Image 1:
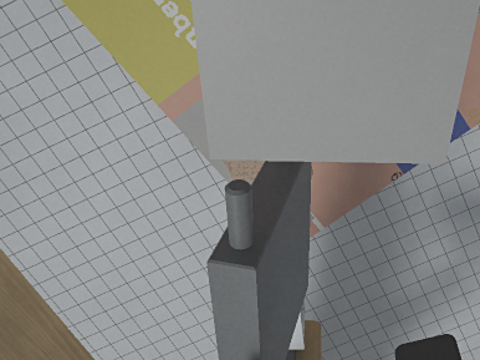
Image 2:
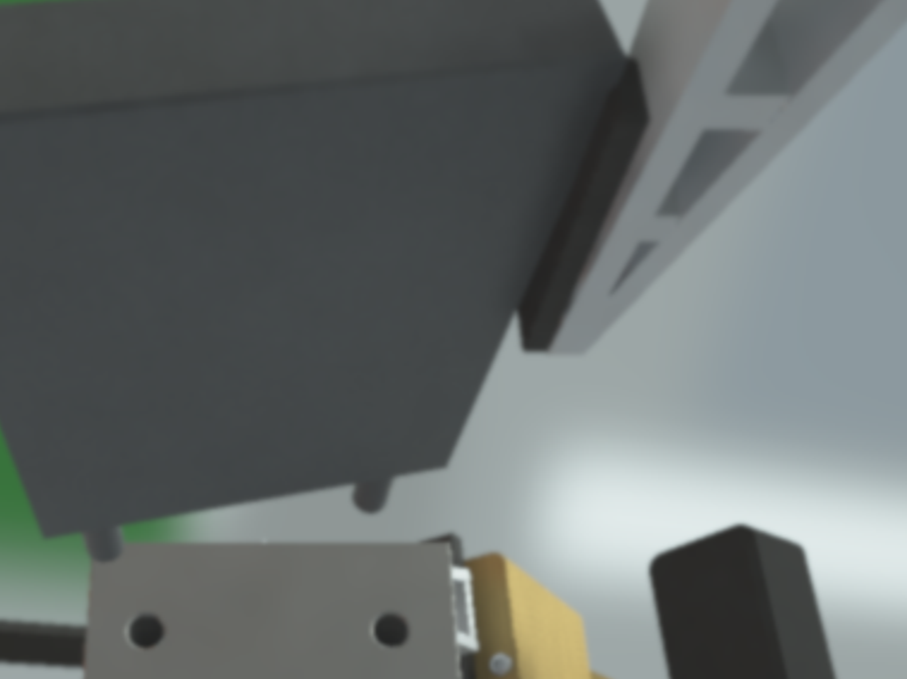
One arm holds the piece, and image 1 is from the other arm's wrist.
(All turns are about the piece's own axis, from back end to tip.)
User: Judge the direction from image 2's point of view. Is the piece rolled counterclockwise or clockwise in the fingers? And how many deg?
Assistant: 12° counterclockwise
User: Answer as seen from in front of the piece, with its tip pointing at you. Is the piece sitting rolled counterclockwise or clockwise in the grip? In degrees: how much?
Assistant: 12° clockwise
